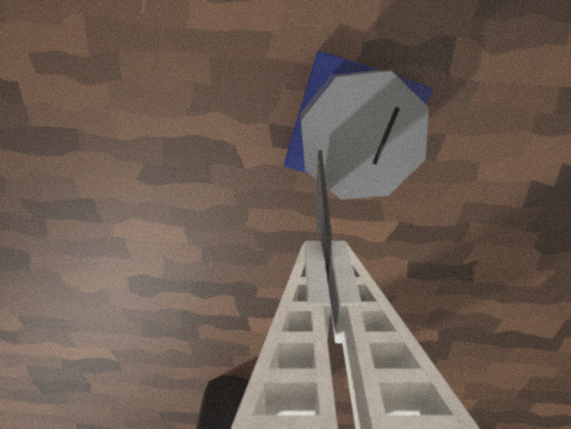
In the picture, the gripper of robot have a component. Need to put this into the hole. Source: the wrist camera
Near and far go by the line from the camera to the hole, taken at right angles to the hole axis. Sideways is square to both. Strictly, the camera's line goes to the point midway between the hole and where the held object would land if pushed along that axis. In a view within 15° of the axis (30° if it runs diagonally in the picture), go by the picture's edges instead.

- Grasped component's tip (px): (318, 176)
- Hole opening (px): (385, 136)
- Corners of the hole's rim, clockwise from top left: (395, 106), (400, 108), (376, 165), (371, 163)
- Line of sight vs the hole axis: 18 degrees
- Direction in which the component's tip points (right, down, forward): [0.04, -0.54, 0.84]
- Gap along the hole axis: 5.8 mm
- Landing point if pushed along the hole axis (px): (318, 173)
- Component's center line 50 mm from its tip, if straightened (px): (324, 213)

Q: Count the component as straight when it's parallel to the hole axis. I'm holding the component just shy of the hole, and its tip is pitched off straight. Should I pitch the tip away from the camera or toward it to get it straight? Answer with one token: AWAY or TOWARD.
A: AWAY

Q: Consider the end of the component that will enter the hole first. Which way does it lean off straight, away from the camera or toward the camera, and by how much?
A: Toward the camera, 6°

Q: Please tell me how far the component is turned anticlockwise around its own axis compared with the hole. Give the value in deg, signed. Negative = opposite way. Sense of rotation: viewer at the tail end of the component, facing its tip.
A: 16

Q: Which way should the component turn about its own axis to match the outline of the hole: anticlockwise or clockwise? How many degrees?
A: Clockwise, 16 degrees
